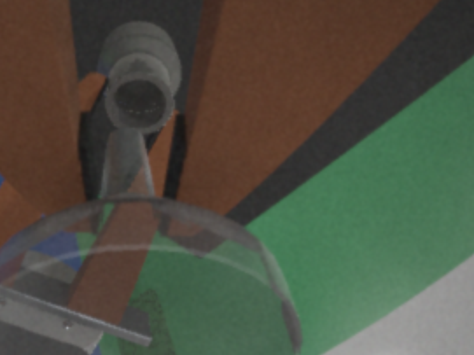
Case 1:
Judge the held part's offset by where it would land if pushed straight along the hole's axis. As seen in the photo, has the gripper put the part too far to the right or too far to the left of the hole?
It has put it too far to the left.
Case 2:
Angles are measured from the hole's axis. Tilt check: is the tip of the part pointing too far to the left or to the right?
left
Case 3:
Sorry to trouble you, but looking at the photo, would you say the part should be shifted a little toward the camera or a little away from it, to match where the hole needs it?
toward
